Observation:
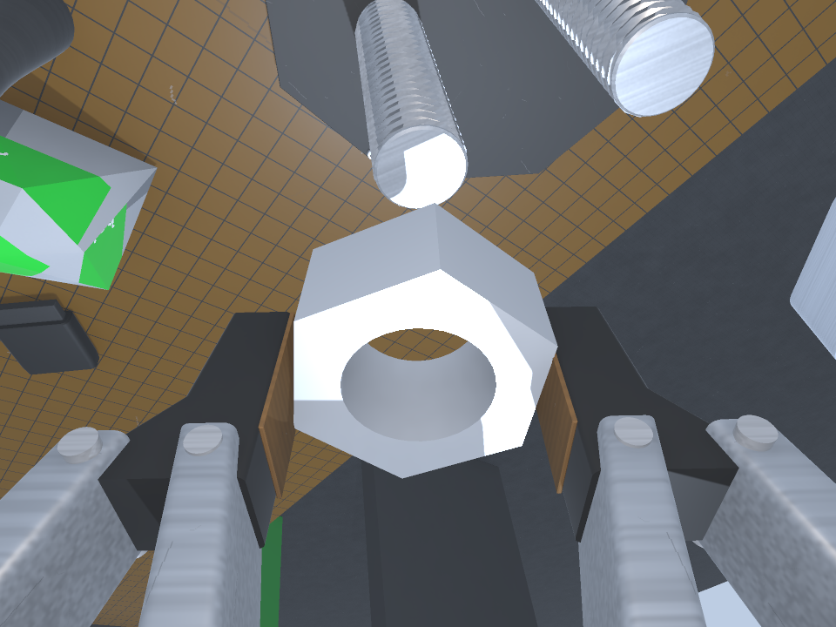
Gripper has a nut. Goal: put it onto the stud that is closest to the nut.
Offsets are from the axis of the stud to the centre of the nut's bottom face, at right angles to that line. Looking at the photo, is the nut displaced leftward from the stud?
Yes
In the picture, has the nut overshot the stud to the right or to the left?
It has overshot to the left.
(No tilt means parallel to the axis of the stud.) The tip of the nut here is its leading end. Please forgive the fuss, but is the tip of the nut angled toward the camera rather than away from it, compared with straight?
No
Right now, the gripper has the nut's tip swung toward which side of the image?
Right
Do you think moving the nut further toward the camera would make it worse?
Yes
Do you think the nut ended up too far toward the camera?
Yes
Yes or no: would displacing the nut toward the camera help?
No
